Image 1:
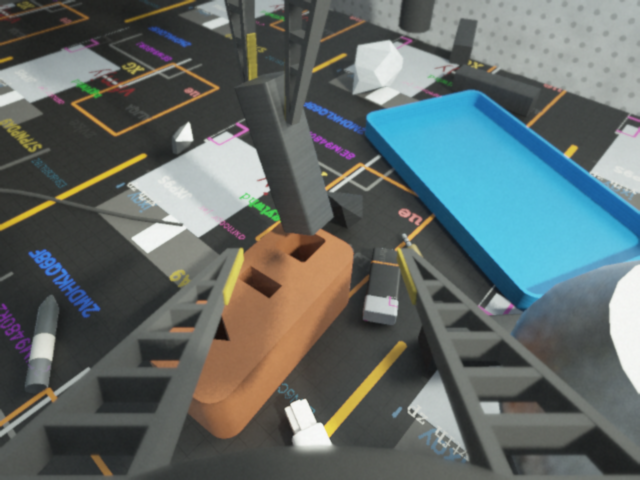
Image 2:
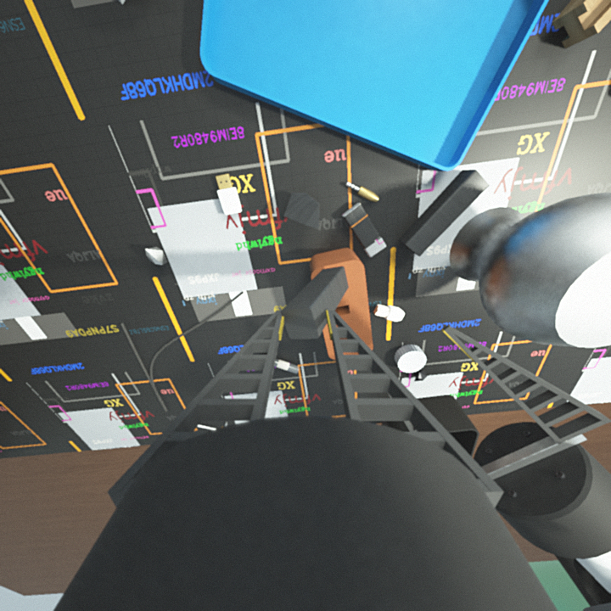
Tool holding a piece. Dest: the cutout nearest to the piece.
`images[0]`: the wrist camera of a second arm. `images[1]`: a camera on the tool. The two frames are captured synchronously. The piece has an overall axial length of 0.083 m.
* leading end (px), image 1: x=308, y=223
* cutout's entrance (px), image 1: x=300, y=242
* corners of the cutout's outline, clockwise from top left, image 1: x=272, y=245, x=297, y=223, x=327, y=240, x=303, y=263
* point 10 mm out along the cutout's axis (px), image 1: x=300, y=231
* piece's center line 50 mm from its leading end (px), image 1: x=283, y=142
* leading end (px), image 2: x=335, y=278
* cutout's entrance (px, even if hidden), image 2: x=333, y=280
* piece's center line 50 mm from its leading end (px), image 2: x=316, y=302
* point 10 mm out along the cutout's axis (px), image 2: x=334, y=284
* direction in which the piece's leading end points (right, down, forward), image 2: [0.38, -0.45, 0.81]
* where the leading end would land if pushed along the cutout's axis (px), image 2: x=333, y=274
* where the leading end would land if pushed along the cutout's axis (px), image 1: x=308, y=237
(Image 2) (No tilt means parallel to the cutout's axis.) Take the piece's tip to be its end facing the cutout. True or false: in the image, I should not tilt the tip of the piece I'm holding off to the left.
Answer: False
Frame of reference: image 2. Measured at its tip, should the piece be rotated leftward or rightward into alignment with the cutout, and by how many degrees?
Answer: Leftward, 22°
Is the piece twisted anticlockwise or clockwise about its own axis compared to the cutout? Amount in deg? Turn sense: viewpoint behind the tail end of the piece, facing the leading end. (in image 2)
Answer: anticlockwise, 4°
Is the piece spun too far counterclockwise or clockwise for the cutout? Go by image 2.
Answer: Counterclockwise
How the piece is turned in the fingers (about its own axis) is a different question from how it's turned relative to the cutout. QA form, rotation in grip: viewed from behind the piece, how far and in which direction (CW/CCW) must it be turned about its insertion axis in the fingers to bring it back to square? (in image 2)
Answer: 17° CW
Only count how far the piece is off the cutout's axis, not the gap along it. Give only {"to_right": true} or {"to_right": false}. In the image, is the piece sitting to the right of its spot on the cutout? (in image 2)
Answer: {"to_right": true}
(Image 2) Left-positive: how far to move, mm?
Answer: 2.3 mm
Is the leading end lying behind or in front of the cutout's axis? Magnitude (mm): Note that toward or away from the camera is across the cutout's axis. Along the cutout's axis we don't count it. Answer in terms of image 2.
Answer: in front, 6.1 mm
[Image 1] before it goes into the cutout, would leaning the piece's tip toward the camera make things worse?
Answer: yes
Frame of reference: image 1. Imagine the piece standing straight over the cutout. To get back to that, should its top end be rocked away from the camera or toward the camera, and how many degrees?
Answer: Toward the camera, 18 degrees.
